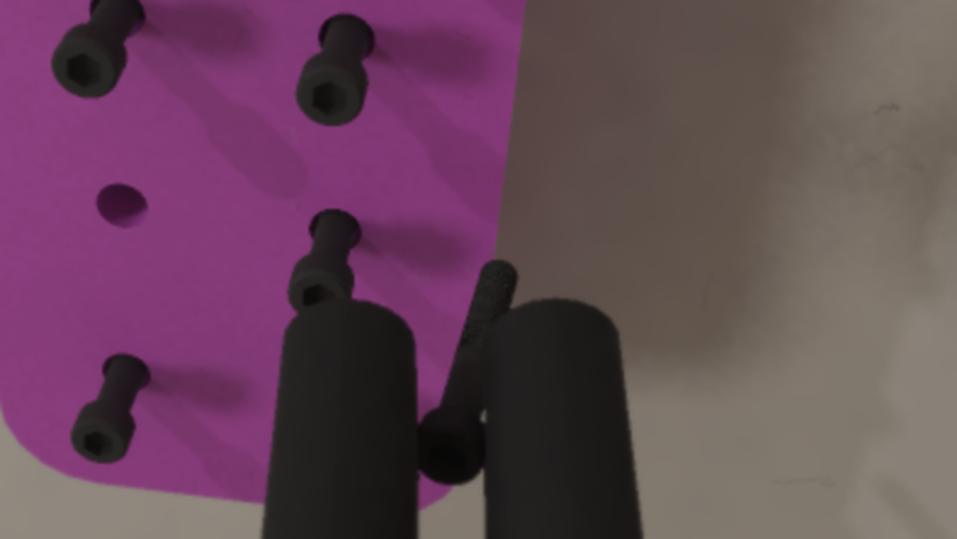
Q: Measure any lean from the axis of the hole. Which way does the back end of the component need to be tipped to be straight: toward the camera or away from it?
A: The back end needs to be tipped away from the camera.
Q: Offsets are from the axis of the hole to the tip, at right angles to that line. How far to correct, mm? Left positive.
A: 29.1 mm
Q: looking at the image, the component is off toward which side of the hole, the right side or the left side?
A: the right side
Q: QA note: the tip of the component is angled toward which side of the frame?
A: Right
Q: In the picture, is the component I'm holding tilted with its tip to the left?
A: No
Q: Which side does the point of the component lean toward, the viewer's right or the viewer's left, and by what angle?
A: The viewer's right, 6°
